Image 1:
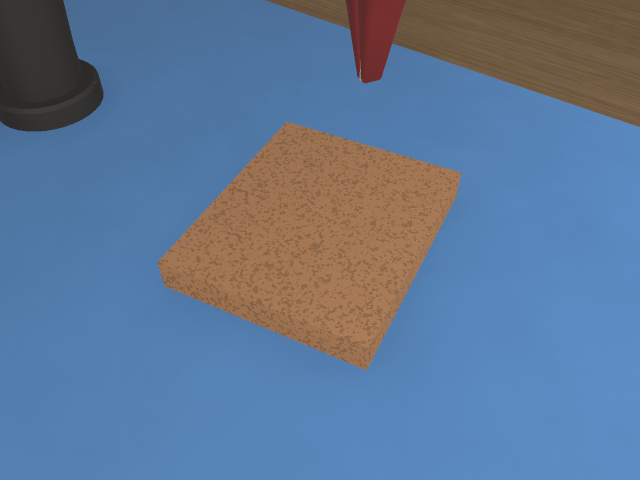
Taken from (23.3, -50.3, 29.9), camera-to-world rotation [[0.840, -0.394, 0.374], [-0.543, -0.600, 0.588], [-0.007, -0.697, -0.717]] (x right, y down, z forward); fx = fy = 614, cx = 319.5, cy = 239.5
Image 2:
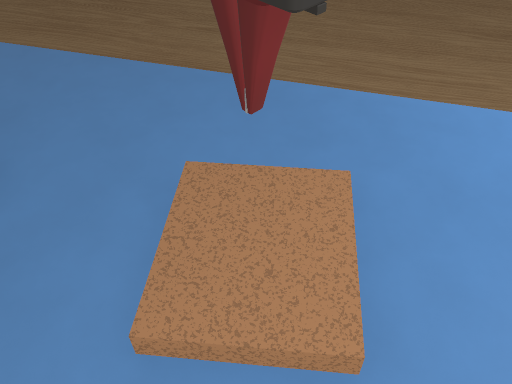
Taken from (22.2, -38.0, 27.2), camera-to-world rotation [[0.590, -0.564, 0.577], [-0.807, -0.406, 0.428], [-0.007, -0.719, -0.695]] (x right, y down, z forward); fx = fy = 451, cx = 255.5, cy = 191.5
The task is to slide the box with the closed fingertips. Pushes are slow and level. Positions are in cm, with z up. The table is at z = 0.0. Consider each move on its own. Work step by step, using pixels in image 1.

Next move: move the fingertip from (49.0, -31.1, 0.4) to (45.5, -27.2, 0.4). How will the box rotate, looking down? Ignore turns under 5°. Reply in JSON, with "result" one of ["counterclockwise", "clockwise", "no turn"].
Center of mass: (320, 226)
Path: (486, 224) to (409, 211)
Looking along the push, its line passes 3.7 cm right of the center of mass.
Pushing on the right turns it counterclockwise.
Answer: {"result": "counterclockwise"}

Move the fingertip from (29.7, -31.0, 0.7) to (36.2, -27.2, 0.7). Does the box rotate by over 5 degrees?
Center of mass: (320, 226)
Path: (234, 351) to (296, 262)
Looking along the push, its line passes 0.1 cm left of the center of mass.
That leaves almost no lever to turn it.
Answer: No.
